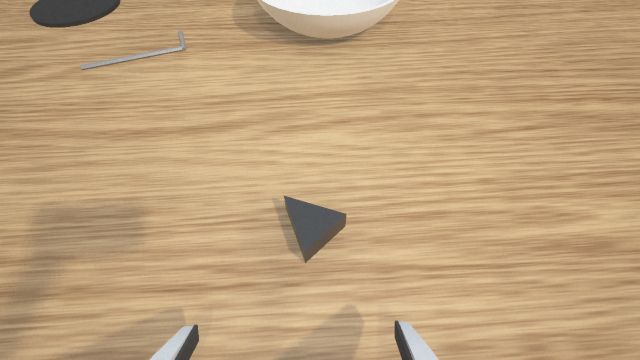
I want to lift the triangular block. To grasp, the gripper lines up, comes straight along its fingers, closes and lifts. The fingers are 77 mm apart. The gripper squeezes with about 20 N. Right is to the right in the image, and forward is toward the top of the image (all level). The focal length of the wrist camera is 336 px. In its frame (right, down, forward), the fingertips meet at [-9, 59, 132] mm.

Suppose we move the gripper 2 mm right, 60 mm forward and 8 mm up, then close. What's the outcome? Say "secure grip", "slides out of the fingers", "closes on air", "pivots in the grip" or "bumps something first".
closes on air

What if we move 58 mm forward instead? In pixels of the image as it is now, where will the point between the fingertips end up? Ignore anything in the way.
[301, 206]
